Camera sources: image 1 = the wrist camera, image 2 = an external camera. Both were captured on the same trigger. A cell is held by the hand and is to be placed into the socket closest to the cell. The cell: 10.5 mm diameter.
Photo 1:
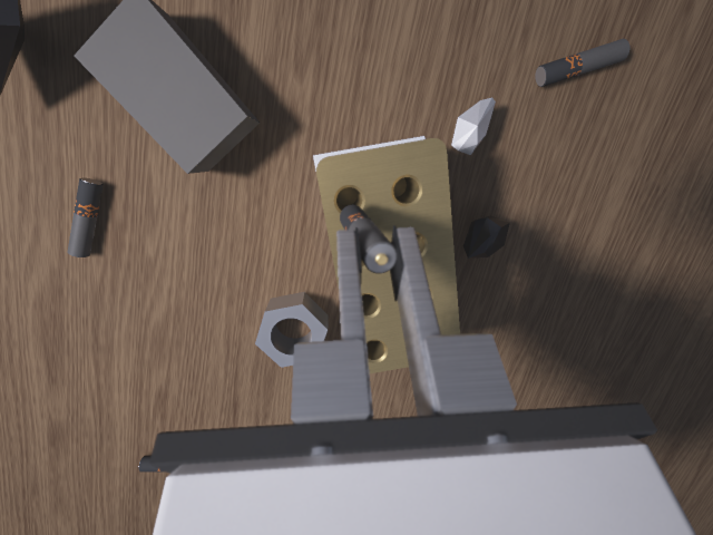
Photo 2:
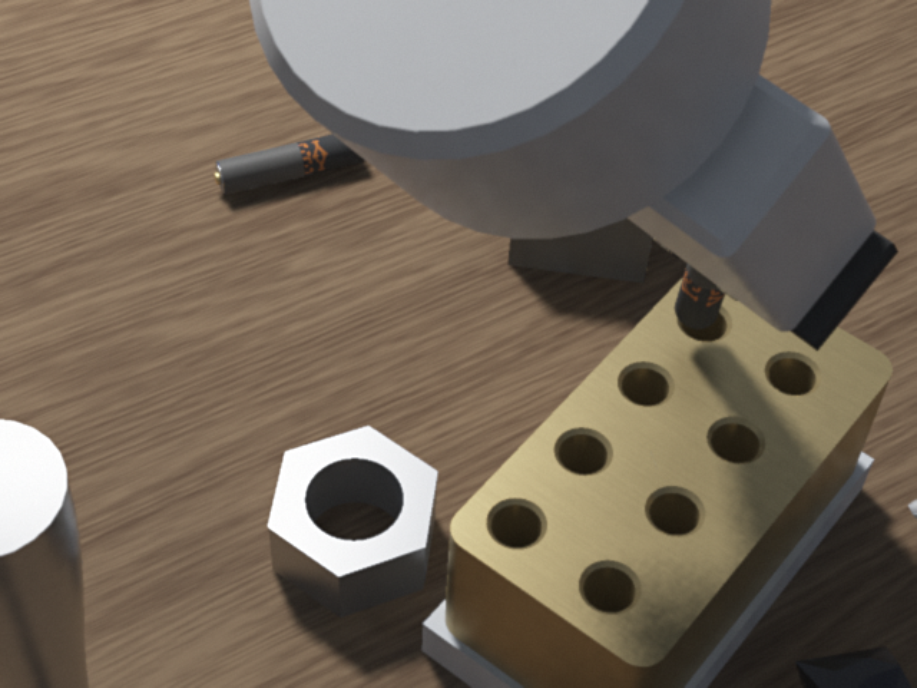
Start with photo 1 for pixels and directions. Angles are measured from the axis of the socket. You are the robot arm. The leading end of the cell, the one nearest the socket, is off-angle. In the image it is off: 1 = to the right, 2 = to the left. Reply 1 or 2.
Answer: 2
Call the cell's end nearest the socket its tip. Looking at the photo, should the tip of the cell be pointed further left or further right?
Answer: It should be pointed further right.
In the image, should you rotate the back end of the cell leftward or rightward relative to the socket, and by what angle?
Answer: Leftward, 8°
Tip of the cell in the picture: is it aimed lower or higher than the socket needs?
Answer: higher
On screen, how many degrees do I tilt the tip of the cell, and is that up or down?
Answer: 7°, down
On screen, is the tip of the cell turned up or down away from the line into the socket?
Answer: up
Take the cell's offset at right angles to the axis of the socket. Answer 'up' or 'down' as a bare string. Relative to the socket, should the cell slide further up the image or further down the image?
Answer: up
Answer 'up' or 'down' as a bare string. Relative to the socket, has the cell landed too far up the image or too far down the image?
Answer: down
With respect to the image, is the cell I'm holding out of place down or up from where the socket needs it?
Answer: down
